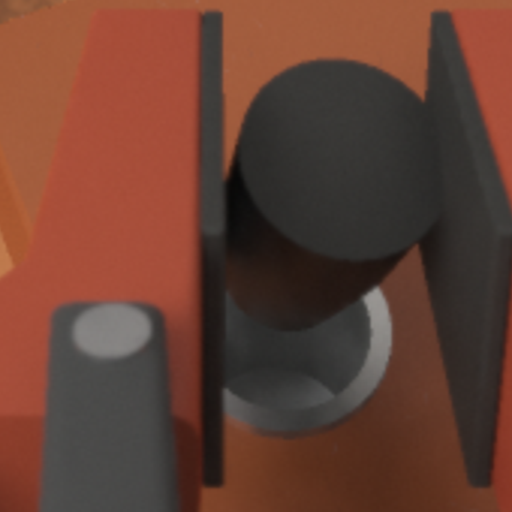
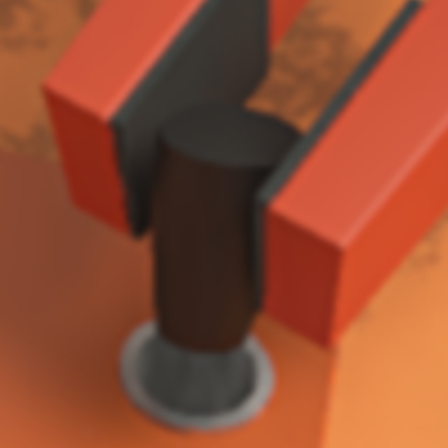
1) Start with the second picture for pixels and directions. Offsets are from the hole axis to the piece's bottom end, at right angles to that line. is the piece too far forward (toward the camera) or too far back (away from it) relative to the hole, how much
too far forward, 1 mm
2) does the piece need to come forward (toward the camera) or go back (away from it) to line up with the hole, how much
back, 1 mm
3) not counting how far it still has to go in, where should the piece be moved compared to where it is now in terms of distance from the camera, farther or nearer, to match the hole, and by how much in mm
farther, 1 mm
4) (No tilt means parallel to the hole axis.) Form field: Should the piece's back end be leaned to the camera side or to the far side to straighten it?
The back end should be leaned 14° to the camera side.
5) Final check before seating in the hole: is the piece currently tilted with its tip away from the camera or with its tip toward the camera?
It is tilted with its tip 14° toward the camera.
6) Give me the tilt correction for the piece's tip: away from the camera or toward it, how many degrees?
Away from the camera, 14°
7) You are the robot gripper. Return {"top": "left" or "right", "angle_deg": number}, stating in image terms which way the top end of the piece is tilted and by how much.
{"top": "left", "angle_deg": 3}
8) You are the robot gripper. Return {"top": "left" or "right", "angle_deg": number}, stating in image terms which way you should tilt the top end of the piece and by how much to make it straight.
{"top": "right", "angle_deg": 3}
